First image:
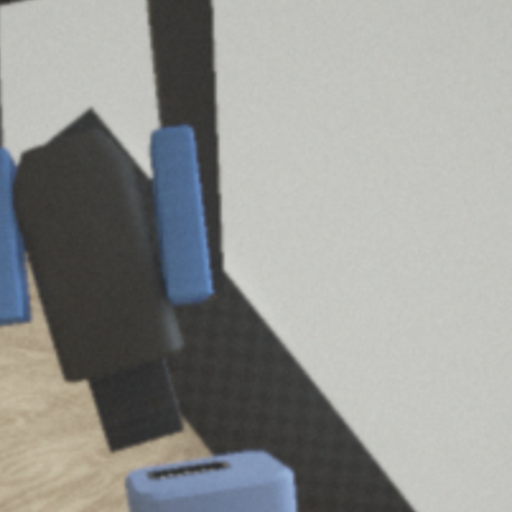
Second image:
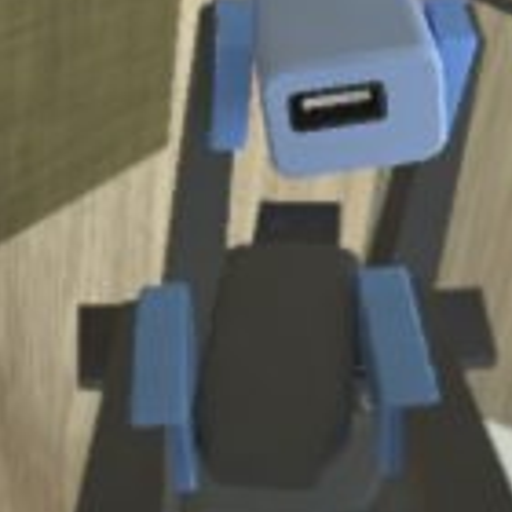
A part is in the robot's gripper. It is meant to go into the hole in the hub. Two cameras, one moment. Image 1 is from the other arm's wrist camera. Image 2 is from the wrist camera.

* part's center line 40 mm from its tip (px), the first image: (73, 187)
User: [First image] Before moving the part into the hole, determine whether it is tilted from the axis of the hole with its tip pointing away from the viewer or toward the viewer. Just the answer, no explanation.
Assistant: away
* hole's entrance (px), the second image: (337, 107)
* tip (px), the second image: (301, 212)
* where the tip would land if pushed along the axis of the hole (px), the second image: (296, 178)
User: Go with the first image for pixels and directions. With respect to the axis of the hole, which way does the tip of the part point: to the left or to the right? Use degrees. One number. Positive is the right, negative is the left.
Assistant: 10
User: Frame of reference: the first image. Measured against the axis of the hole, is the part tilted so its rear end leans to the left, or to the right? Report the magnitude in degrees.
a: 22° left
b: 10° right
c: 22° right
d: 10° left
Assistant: d
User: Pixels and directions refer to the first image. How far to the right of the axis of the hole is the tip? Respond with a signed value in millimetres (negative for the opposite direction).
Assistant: -6.1
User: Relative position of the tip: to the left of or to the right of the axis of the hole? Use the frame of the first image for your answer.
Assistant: left
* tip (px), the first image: (147, 439)
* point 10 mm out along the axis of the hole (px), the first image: (181, 413)
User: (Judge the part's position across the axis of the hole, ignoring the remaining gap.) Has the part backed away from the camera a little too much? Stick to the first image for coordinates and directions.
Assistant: No
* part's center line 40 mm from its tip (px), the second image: (270, 424)
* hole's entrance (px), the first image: (188, 470)
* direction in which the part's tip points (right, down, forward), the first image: [0.26, 0.95, 0.18]
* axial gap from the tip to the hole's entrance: 8.6 mm
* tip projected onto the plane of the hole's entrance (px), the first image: (154, 493)
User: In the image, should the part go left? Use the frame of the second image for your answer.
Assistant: No
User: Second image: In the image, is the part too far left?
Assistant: Yes
